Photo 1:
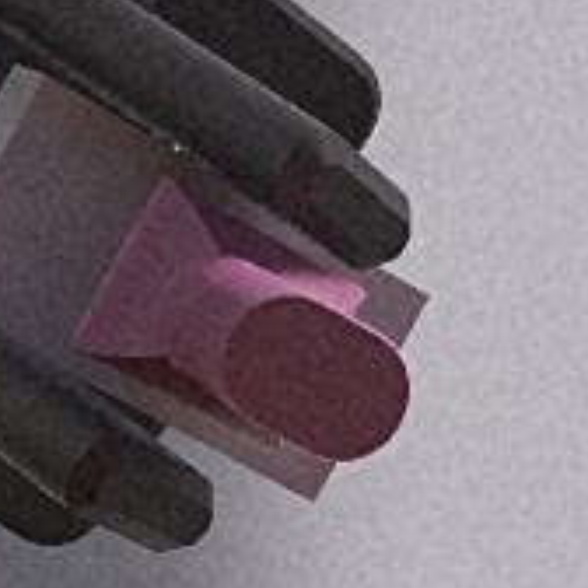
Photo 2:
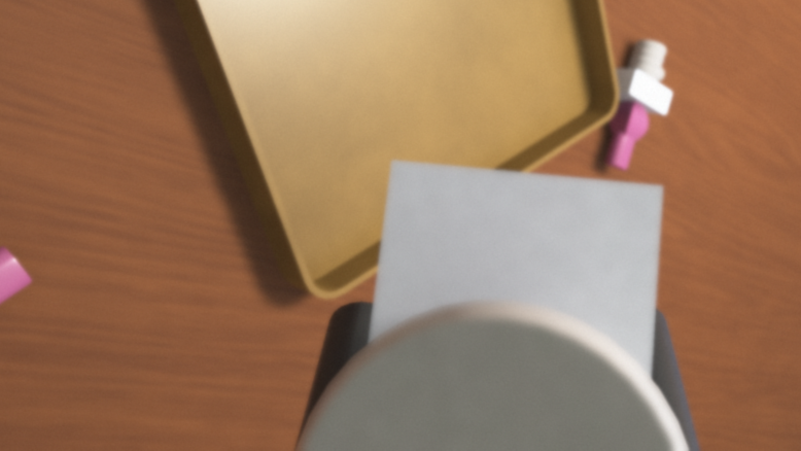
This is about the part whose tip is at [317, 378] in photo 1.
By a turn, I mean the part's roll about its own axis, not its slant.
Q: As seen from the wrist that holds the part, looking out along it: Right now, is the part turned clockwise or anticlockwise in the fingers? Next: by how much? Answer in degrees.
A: Clockwise, 6 degrees

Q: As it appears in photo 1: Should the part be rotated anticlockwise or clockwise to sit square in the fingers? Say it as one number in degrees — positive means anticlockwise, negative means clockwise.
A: -6

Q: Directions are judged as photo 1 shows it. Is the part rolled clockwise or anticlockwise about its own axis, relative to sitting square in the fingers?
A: Anticlockwise

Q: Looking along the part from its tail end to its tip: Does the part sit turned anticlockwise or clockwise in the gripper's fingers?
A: Clockwise
